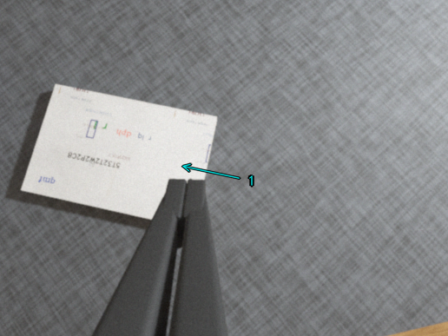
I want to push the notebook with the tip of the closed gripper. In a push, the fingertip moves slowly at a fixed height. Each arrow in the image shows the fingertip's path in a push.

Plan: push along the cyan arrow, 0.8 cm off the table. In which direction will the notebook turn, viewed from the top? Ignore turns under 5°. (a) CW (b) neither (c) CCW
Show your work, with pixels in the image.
The push goes from (239, 178) to (183, 166).
In the image, it goes mostly left.
The center of mass is at (123, 153).
The push's line passes through the center of mass.
Pushing left, through the center of mass, slides it with almost no turn.
Answer: b
